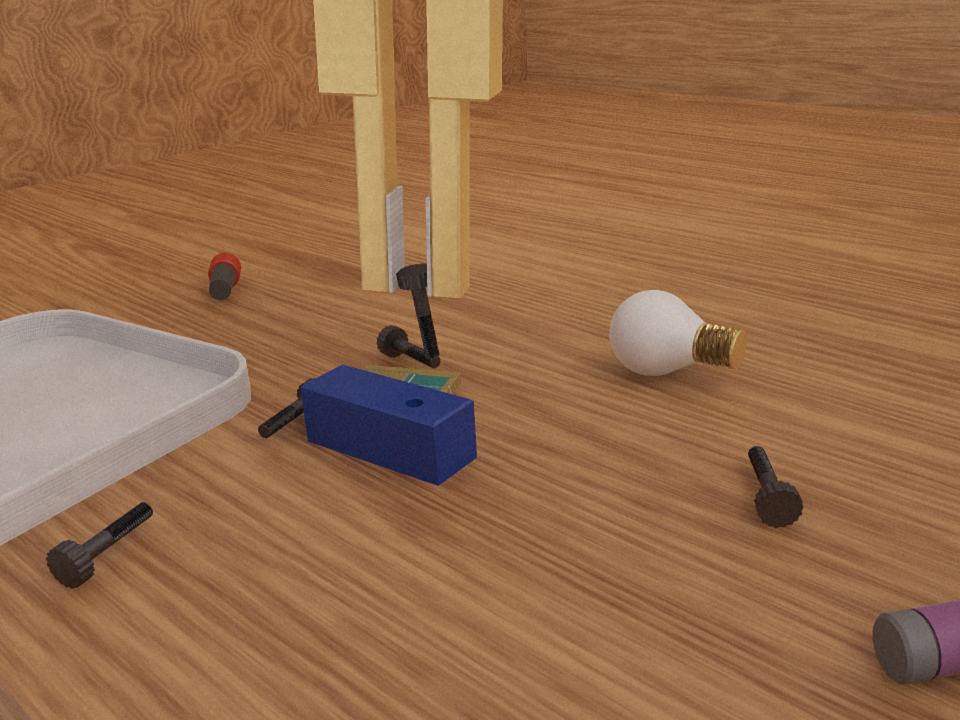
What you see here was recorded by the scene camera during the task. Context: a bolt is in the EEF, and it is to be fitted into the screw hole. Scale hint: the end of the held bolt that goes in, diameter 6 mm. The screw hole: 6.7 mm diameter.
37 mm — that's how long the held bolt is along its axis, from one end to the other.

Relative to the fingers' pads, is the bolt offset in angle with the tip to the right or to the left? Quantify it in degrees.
right, 10°

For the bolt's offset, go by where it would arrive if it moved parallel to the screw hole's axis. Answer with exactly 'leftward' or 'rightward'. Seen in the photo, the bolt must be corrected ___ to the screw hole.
leftward

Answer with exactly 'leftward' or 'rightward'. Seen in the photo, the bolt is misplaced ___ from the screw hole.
rightward

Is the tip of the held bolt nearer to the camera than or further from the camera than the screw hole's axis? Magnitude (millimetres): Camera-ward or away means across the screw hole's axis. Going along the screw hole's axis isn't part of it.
further, 35.7 mm

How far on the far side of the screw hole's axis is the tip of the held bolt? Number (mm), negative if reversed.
35.7

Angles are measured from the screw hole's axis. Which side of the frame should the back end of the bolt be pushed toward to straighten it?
Right

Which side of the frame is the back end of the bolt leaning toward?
Left
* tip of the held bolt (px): (432, 356)
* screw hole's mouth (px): (414, 403)
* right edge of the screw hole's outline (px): (423, 402)
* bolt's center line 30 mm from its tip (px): (417, 285)
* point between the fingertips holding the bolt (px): (416, 288)
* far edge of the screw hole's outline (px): (413, 399)
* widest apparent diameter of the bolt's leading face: 15 px
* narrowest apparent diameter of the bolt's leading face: 6 px
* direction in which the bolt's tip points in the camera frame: [0.17, 0.90, 0.40]
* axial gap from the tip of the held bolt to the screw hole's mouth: 2.4 mm
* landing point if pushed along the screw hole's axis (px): (433, 361)
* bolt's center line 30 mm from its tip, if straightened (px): (427, 284)
